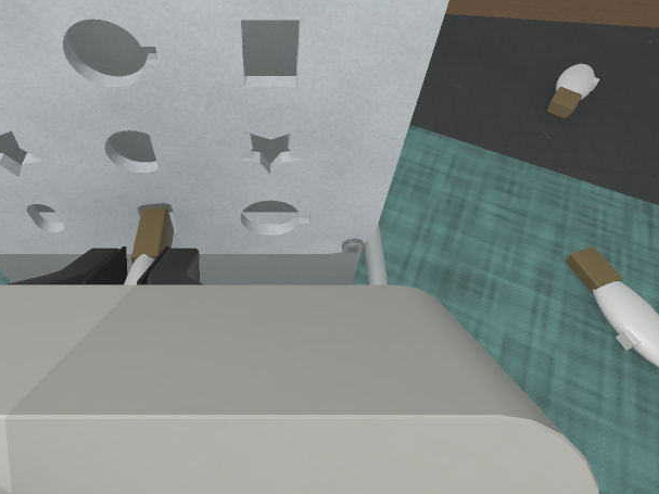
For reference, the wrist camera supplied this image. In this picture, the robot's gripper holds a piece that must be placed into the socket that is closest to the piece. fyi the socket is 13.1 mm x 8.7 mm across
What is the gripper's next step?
It's lined up and straight, so push it straight in.

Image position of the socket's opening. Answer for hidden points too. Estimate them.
[158, 218]

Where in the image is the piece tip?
[158, 218]

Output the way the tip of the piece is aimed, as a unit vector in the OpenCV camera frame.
[0.00, -0.77, 0.64]

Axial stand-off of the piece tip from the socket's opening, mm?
0.2 mm

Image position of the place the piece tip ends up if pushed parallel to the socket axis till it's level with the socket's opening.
[158, 218]

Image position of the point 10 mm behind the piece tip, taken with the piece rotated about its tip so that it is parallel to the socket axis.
[152, 250]
